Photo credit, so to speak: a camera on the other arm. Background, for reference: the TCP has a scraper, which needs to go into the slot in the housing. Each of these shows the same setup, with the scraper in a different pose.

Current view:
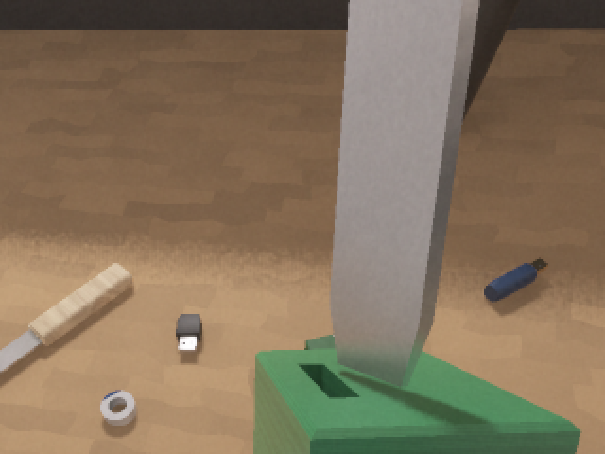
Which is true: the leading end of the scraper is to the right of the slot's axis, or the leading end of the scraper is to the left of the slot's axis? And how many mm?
6 mm right

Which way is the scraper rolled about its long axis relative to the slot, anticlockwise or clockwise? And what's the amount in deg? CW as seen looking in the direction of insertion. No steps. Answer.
21.8° anticlockwise

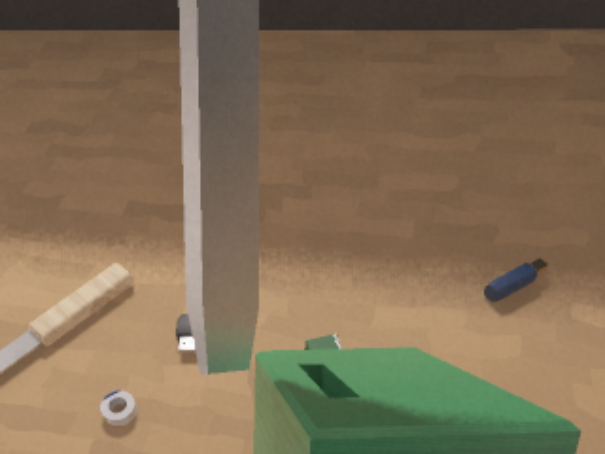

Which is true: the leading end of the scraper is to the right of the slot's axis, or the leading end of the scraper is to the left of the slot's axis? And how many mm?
13 mm left

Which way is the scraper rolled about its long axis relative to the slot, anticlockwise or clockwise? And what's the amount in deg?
30.1° clockwise

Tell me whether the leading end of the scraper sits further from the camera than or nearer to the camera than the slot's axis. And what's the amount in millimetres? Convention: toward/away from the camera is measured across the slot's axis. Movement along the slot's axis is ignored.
3 mm nearer

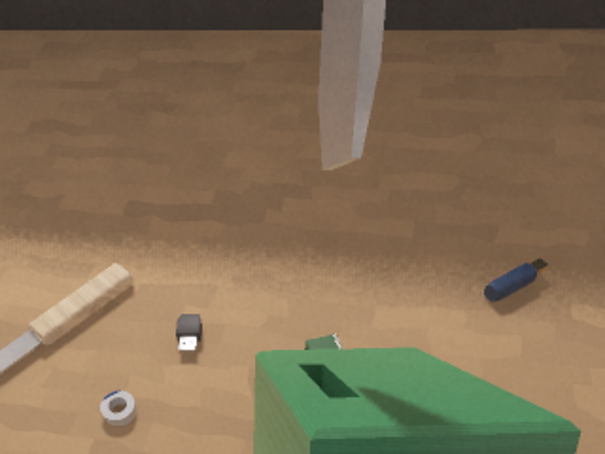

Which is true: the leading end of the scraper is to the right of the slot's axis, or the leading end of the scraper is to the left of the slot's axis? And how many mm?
0 mm

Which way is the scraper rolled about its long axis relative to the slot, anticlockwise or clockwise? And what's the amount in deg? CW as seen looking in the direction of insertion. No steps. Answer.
0.0°

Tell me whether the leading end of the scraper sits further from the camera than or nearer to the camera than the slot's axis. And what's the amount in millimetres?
0 mm

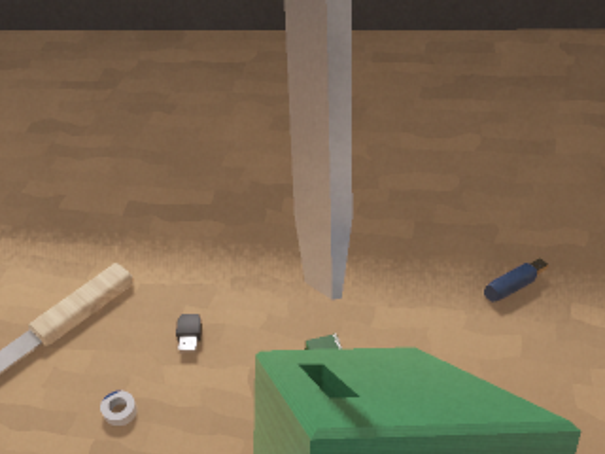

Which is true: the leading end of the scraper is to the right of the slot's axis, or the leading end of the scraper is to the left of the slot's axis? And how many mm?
1 mm left

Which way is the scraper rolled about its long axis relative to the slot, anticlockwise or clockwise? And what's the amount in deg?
0.9° anticlockwise

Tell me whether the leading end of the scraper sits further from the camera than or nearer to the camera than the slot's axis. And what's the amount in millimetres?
5 mm nearer

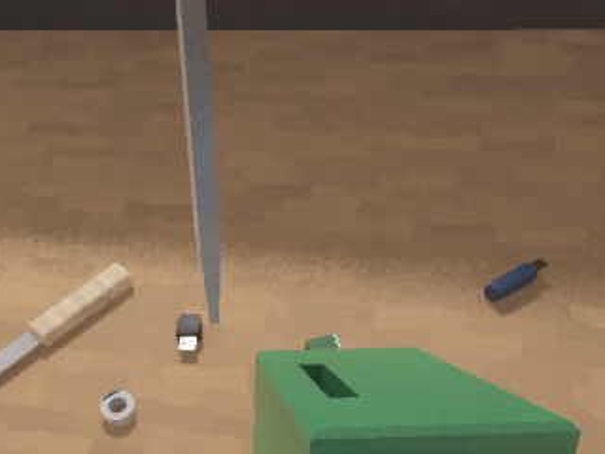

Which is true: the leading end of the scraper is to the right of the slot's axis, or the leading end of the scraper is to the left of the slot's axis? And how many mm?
15 mm left

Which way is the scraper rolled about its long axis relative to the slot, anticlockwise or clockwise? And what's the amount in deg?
0.0°

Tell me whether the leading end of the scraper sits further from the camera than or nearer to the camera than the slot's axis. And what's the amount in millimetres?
2 mm nearer

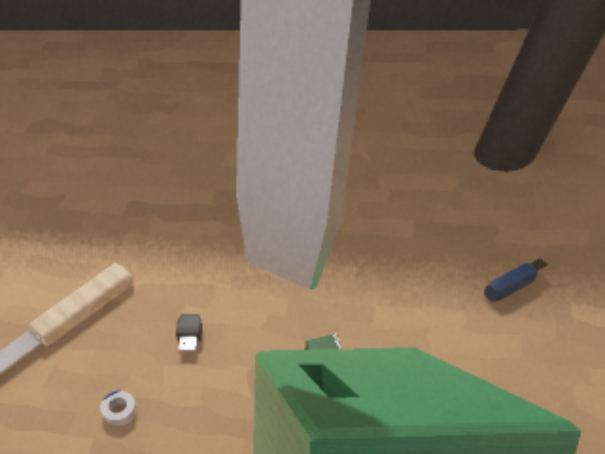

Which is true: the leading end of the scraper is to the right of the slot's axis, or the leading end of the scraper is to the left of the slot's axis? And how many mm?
7 mm left

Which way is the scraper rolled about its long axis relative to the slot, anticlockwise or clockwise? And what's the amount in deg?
29.5° anticlockwise

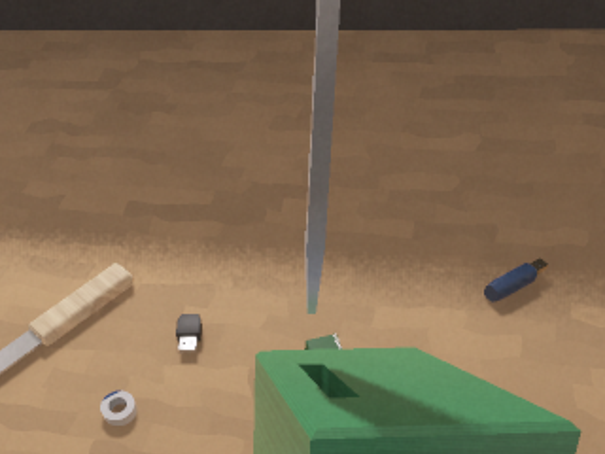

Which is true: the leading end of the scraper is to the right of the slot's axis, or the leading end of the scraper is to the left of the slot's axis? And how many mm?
3 mm left

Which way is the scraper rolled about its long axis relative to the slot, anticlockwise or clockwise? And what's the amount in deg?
11.7° clockwise

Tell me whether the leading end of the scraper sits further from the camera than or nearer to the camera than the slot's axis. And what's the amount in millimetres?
4 mm further

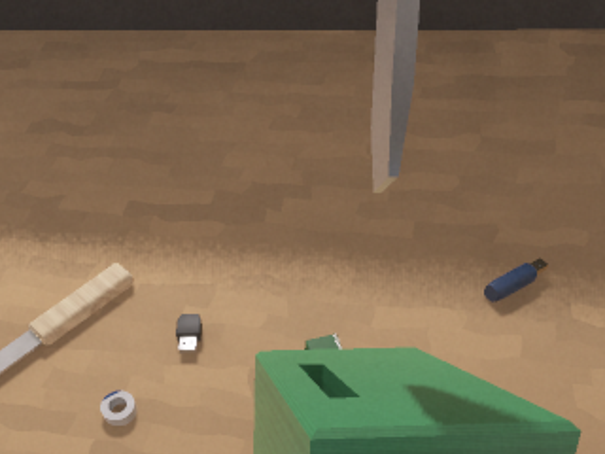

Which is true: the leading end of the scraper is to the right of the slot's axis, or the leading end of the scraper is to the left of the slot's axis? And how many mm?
5 mm right

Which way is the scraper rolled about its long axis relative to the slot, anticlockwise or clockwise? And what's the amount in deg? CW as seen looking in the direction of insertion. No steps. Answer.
11.7° clockwise

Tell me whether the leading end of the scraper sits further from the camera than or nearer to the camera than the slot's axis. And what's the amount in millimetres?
1 mm further
